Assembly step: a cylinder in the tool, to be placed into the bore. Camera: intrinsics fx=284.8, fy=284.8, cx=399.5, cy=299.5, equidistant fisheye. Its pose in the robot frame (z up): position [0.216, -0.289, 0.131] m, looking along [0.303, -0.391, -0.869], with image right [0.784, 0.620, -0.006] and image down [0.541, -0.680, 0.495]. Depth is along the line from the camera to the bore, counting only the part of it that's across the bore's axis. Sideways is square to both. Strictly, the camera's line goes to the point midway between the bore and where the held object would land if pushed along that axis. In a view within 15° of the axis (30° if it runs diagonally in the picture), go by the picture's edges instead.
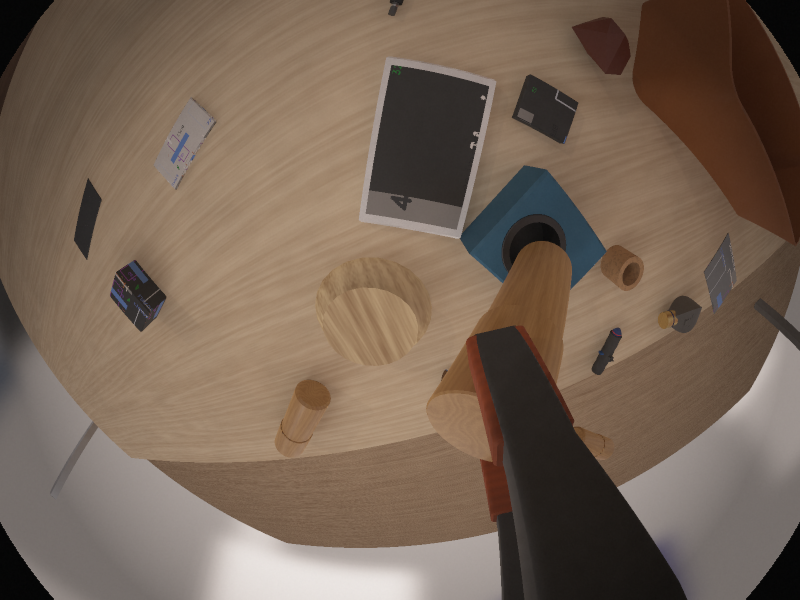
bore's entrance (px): (535, 250)
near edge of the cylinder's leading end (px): (528, 247)

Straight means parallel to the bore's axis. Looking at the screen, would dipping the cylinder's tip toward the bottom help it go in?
Yes

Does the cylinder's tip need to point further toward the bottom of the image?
Yes

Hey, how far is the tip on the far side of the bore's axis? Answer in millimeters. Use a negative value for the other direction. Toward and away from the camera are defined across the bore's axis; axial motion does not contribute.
5.2

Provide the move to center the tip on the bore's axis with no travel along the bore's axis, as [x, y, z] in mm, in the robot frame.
[-5.4, 3.0, 0.0]
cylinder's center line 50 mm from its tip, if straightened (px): (601, 327)

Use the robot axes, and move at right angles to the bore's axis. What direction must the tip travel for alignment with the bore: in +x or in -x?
-x
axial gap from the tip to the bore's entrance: 7.1 mm
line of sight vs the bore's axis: 32°

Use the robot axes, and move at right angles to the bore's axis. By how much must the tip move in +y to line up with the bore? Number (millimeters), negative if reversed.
3.0

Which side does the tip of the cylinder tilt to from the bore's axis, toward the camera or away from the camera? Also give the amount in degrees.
away, 24°
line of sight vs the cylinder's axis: 27°
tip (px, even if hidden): (543, 267)
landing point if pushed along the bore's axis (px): (537, 261)
